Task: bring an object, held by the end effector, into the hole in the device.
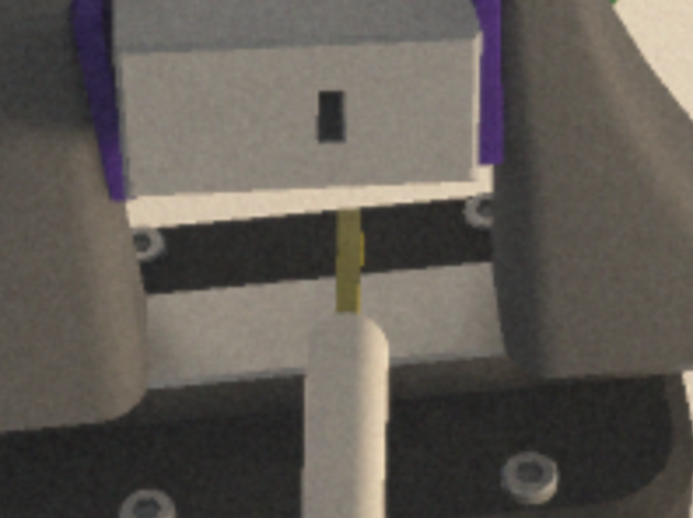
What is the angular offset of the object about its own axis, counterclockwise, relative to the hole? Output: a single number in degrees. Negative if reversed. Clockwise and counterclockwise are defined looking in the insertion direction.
0
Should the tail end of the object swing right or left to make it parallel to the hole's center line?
right
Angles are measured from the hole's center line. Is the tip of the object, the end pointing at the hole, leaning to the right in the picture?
Yes
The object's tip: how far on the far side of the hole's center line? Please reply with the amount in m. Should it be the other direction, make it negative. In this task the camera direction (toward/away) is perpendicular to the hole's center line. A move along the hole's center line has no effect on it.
-0.0016
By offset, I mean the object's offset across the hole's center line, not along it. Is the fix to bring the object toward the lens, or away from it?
Away from the lens, 1.6 mm.
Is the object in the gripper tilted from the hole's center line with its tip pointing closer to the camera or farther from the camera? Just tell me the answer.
closer
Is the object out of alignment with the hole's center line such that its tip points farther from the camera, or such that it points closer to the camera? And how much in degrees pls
closer, 5°
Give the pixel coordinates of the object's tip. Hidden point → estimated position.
(350, 230)
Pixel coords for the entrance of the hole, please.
(330, 117)
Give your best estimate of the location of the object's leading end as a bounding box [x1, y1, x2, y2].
[338, 207, 361, 252]
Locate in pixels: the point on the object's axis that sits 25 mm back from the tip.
(343, 477)
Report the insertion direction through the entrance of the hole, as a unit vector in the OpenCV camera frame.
[-0.08, -0.59, 0.80]
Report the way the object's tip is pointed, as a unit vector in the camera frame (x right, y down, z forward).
[0.01, -0.67, 0.74]
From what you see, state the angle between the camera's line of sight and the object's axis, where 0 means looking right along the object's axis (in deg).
35°
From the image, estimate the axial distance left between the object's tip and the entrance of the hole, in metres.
0.0196 m
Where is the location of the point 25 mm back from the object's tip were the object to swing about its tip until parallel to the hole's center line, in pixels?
(382, 445)
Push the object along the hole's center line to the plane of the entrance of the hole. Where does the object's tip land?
(330, 97)
